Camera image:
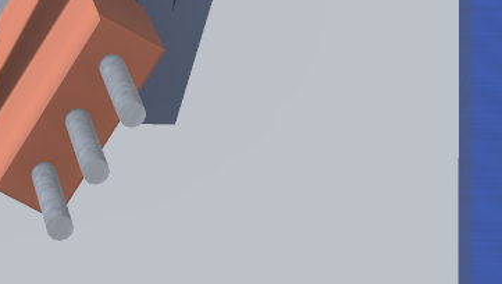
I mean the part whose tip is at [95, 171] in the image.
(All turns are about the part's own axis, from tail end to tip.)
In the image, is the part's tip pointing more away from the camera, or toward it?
Toward
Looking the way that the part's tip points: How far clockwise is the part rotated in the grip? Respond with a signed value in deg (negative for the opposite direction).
-27
